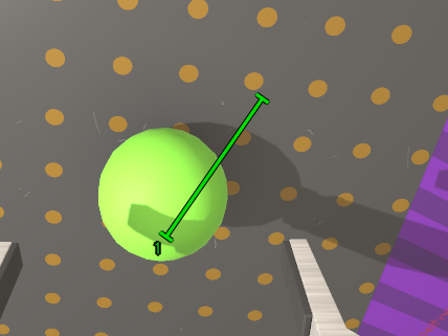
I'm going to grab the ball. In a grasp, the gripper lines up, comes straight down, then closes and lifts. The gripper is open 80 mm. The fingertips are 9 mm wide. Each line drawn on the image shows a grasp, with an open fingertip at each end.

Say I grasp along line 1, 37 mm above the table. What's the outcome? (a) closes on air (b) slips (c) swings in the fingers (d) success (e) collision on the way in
e
